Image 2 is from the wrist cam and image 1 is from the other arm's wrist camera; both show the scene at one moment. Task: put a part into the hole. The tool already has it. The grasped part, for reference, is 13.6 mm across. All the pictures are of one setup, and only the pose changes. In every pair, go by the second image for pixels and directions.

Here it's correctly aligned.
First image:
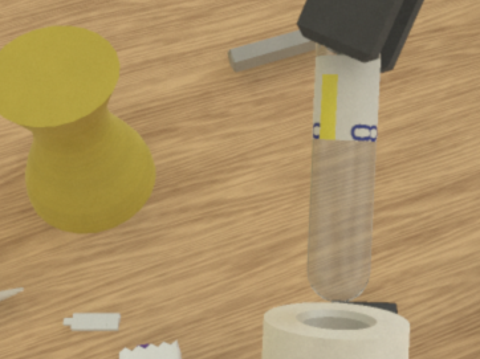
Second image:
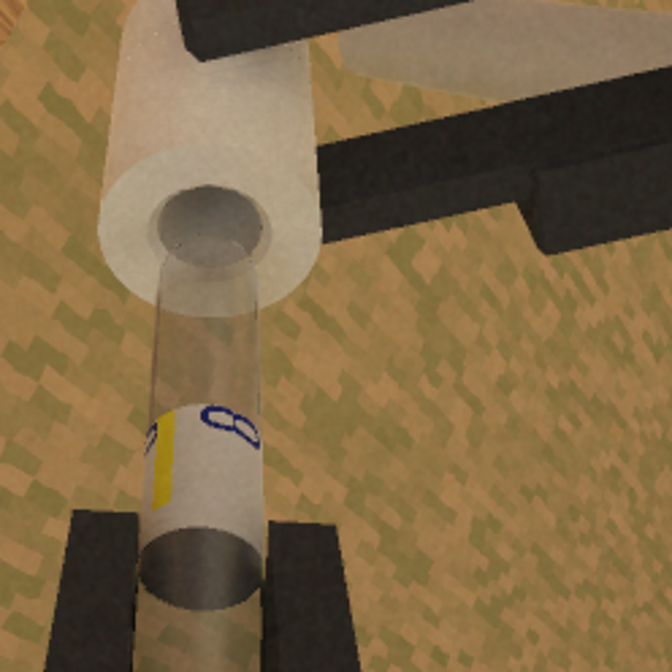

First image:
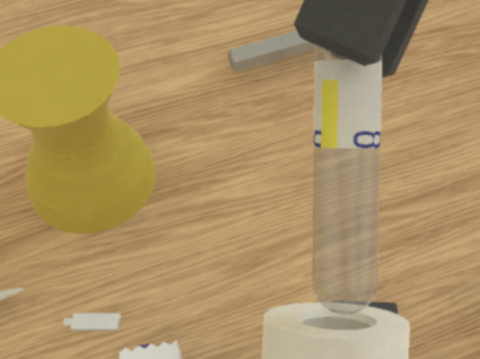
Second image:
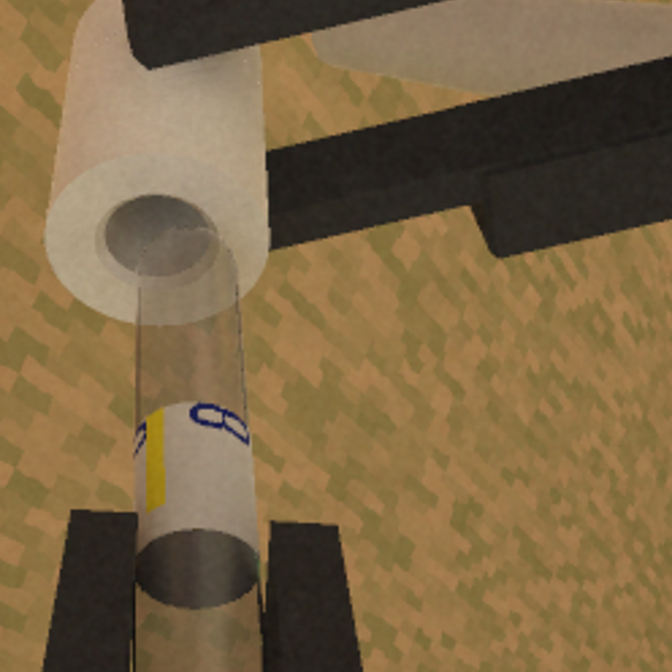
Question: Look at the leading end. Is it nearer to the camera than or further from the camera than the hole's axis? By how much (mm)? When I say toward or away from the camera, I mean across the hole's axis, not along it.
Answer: 2.5 mm nearer

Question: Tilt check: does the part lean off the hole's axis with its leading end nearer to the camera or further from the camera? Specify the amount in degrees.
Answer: 1° nearer

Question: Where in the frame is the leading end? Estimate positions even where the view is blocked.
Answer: (186, 242)

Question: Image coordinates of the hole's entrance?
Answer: (156, 243)

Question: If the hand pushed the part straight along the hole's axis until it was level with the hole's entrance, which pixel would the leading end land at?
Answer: (186, 230)

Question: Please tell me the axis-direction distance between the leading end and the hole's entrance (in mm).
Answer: 2.6

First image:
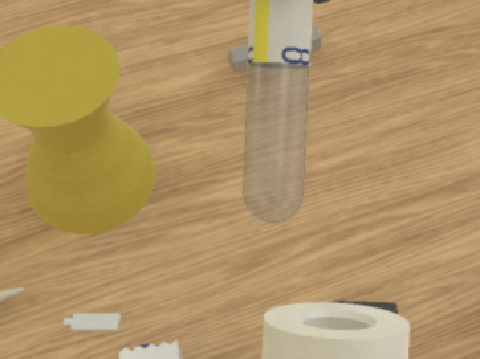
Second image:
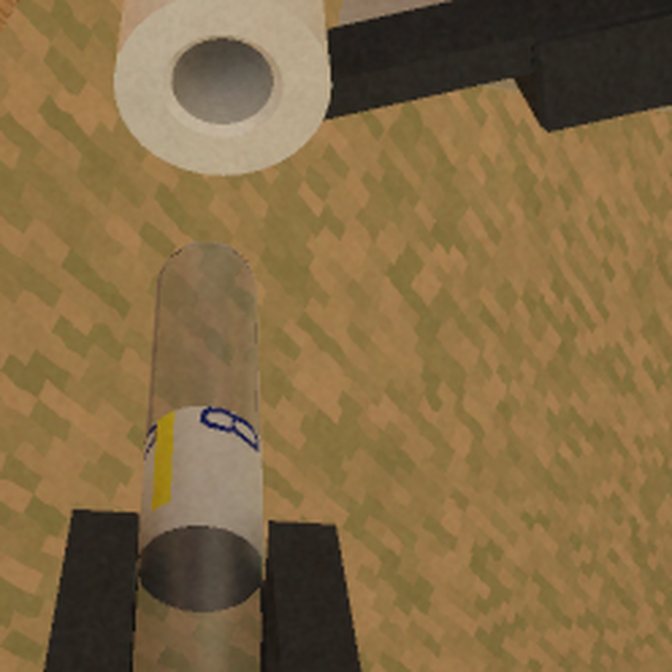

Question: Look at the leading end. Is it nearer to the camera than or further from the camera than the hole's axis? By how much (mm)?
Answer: 15.6 mm further

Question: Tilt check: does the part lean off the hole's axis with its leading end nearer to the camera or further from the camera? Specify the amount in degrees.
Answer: 0°

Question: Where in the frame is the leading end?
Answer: (207, 259)

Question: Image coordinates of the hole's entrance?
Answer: (222, 87)

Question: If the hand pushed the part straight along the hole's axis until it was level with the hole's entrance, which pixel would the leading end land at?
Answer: (209, 175)

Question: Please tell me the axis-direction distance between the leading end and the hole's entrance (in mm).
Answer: 19.6

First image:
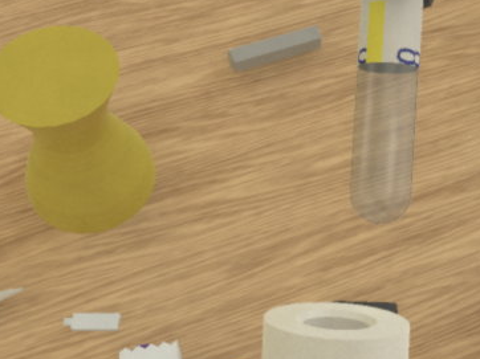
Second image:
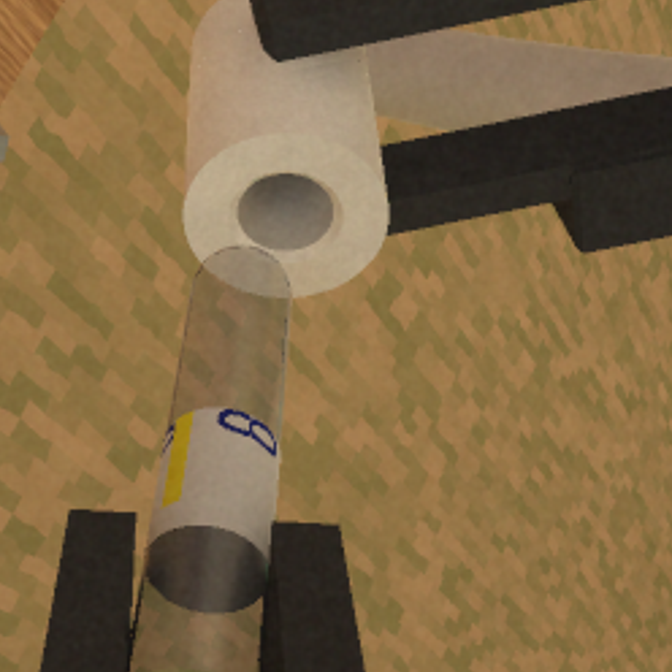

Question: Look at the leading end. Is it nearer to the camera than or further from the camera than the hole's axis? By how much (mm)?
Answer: 7.8 mm nearer

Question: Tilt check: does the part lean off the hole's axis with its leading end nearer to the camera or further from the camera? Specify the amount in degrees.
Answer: 0°

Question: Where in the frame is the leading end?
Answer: (245, 264)

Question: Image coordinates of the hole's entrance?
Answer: (285, 218)

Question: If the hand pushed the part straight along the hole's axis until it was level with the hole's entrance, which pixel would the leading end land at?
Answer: (244, 177)

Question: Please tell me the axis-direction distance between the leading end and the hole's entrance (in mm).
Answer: 20.4

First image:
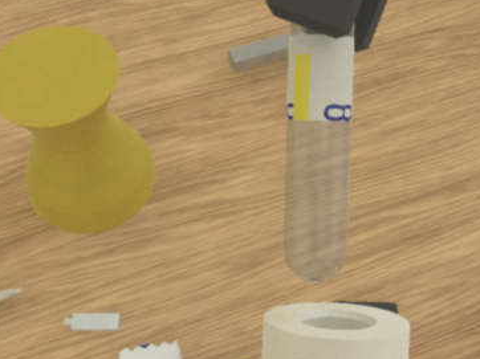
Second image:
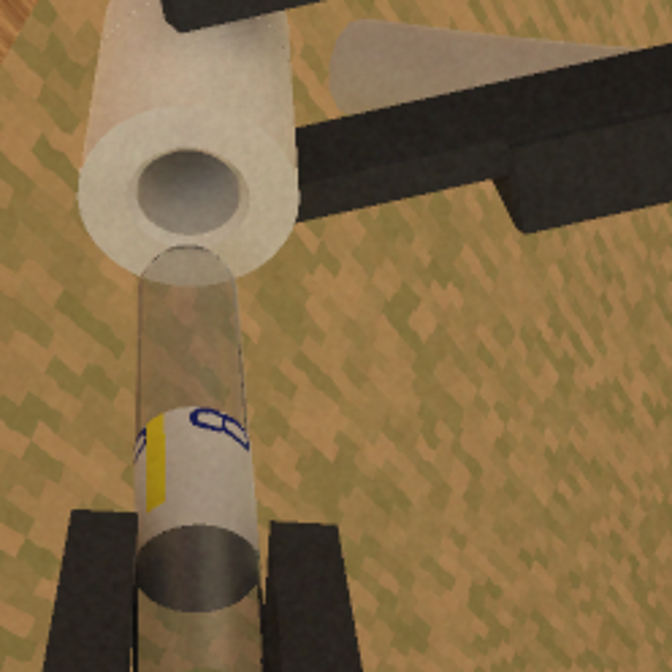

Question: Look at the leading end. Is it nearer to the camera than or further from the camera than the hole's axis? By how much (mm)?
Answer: 5.2 mm further

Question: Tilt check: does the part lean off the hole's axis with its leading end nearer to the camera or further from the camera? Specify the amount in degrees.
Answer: 0°

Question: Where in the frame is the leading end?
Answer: (186, 264)

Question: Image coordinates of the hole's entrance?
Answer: (188, 199)

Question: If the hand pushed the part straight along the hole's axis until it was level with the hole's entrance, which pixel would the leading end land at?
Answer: (188, 229)

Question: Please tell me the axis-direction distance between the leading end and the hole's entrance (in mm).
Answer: 8.0
